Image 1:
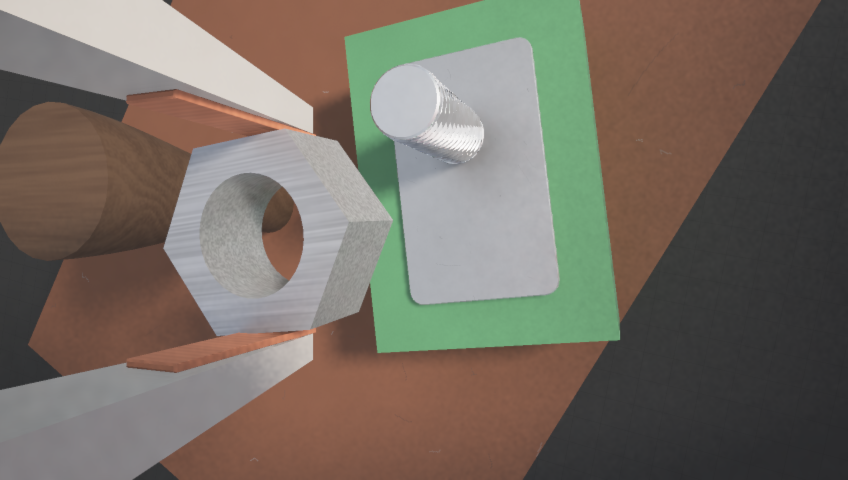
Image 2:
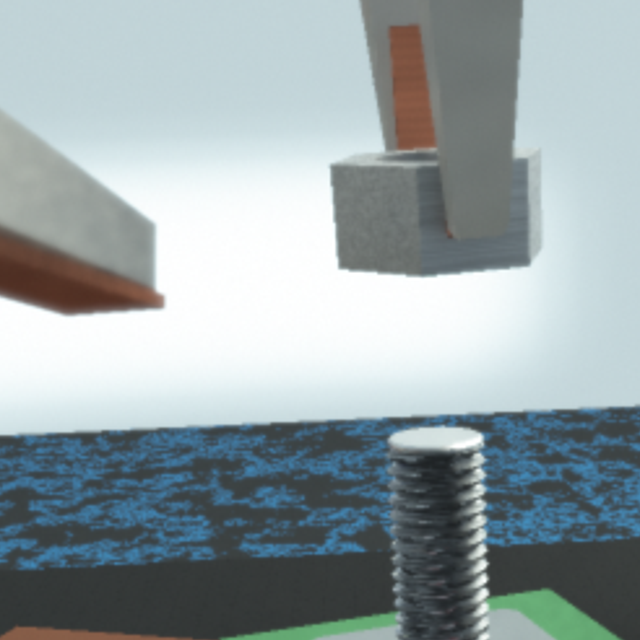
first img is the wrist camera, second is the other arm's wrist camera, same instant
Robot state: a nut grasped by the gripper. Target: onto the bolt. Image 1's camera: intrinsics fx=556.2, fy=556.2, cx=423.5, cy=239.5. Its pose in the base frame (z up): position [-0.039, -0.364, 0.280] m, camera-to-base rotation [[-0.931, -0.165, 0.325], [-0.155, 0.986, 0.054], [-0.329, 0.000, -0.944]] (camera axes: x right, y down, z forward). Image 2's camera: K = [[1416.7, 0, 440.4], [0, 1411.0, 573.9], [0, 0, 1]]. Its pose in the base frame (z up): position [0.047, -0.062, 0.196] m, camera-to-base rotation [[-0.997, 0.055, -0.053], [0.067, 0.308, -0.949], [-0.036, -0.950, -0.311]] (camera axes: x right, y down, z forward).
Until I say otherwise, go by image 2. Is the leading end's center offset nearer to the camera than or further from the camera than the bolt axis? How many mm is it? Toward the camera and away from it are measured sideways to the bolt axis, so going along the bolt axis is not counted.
41 mm nearer

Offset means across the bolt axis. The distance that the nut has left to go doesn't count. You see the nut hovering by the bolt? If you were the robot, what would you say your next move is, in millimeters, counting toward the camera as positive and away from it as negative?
-41 mm

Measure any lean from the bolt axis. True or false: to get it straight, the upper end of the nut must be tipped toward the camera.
False

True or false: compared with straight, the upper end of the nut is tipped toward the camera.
True
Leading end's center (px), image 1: [306, 232]
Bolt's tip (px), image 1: [403, 101]
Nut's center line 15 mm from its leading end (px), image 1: [266, 234]
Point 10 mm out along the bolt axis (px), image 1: [390, 93]
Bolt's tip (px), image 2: [434, 436]
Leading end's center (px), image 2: [442, 259]
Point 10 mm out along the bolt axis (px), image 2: [433, 395]
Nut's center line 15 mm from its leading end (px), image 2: [438, 183]
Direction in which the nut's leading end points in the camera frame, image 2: [0.05, 0.93, 0.36]
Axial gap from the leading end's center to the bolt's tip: 46 mm
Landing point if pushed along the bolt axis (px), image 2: [449, 477]
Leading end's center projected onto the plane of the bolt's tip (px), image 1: [384, 234]
